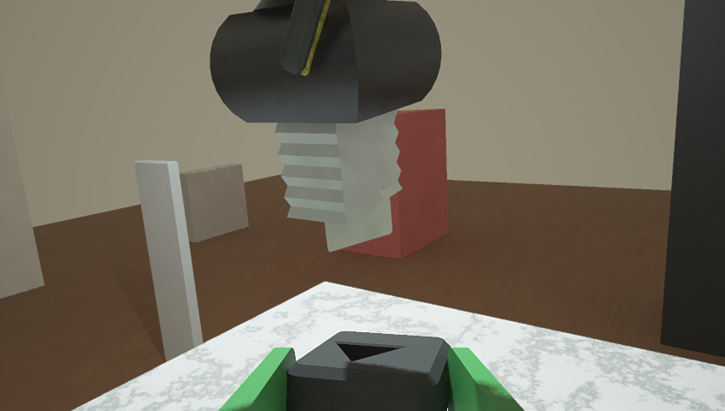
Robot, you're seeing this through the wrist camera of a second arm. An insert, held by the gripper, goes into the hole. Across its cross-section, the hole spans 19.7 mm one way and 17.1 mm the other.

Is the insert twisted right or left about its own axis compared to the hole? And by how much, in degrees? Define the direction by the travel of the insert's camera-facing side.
left, 16 degrees
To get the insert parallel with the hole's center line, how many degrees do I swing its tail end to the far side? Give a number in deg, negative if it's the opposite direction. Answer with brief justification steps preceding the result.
If it were straight, the insert would be seen about 88° from end-on
It's seen about 68° from end-on
Its tail end leans 88 - 68 = 20° to the near side, so its tip points to the far side
=> +20
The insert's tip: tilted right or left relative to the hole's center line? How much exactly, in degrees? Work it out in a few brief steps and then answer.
Tip at (351, 236)
50 mm back along its center line: (330, 37)
If it were straight, that would be at (353, 49)
The difference has a component of 20.7 px left
At about 4.0 px/mm, that's 20.7 / 4.0 = 5.2 mm
Its tail end leans asin(5.2 / 50) = 6° that way, so its tip points right
=> right, 6 degrees
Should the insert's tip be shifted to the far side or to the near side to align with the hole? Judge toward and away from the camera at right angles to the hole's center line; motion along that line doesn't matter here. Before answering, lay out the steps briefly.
Tip at (351, 236), hole at (364, 349)
Gap along the axis ≈ 30.4 mm
Pushed straight in, it lands at (350, 353)
Its miss has a component of 4.3 px to the near side
Scale that way ≈ 0.99 px/mm
Offset = 4.3 / 0.99 = 4.3 mm
=> far side
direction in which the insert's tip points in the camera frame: [0.09, 0.94, 0.32]
